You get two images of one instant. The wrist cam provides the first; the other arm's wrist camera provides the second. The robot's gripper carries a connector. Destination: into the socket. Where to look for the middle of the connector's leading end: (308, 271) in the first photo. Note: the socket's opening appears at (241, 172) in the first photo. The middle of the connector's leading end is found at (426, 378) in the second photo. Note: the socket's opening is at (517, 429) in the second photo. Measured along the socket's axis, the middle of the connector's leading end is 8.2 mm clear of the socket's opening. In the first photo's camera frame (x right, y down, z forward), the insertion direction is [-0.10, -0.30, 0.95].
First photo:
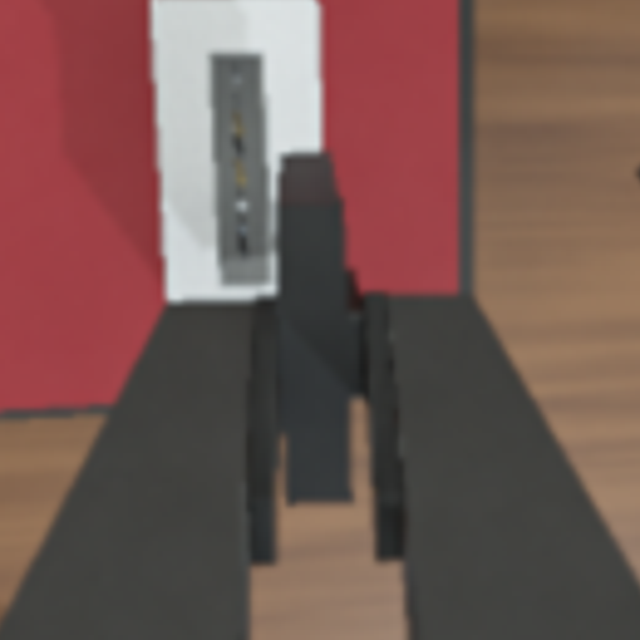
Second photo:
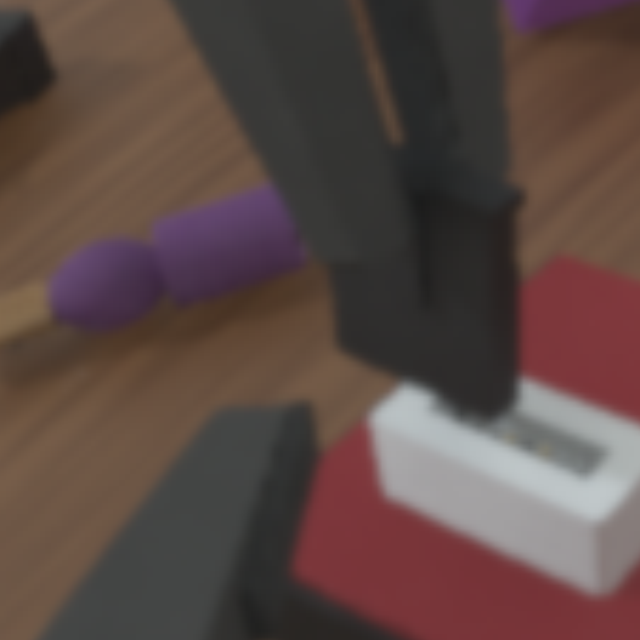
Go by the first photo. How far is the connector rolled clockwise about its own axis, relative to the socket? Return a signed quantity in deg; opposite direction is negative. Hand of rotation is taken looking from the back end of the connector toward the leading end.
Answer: 0
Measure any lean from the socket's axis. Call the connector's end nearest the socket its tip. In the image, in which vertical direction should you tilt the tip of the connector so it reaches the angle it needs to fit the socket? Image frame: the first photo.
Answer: Up
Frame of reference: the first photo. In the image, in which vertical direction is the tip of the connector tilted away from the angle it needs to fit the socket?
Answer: Down
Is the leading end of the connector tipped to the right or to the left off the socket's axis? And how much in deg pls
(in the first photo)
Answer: Right, 4°
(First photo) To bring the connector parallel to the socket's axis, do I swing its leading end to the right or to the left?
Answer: Left
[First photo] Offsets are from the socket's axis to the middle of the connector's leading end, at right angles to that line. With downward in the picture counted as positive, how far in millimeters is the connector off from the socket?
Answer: +7.7 mm
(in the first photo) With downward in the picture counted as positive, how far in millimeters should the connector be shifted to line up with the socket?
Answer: -7.7 mm
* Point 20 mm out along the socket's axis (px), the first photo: (251, 226)
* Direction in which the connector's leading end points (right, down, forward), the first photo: [-0.04, -0.27, 0.96]
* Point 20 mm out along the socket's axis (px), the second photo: (501, 286)
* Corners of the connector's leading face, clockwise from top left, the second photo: (336, 353), (364, 333), (521, 404), (493, 427)
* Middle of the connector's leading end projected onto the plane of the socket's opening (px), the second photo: (434, 433)
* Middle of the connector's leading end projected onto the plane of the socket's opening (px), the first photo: (301, 247)
